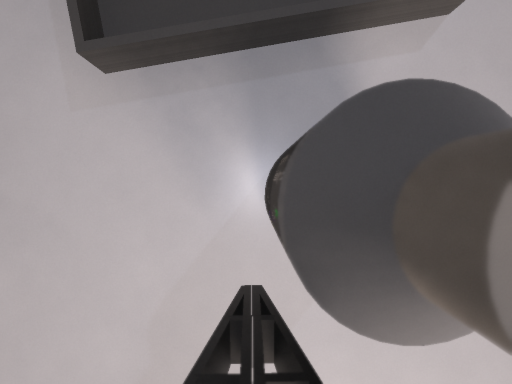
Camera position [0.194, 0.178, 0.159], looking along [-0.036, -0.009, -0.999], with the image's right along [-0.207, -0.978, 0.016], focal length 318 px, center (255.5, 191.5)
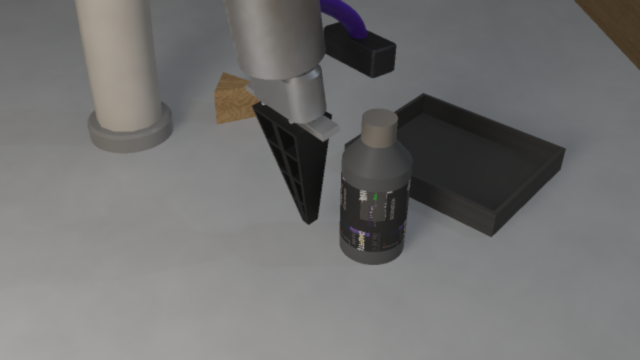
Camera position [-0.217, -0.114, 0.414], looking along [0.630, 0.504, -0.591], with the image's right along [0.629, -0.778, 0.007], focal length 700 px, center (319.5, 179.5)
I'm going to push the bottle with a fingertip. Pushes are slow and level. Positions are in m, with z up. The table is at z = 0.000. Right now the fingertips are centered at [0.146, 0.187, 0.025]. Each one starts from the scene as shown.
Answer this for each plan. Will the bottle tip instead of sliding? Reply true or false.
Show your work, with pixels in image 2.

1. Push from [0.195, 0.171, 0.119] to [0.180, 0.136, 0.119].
Center of mass: [374, 194]
Path: [362, 111] to [388, 133]
The push is 0.119 m up, and the edge of the base is 0.029 m past the center of mass.
Tipping takes table friction over about 0.2, and most tables have more.
Answer: true

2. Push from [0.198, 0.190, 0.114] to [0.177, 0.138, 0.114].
Center of mass: [374, 194]
Path: [347, 106] to [383, 138]
The push is 0.114 m up, and the edge of the base is 0.029 m past the center of mass.
Tipping takes table friction over about 0.3, and most tables have more.
Answer: true
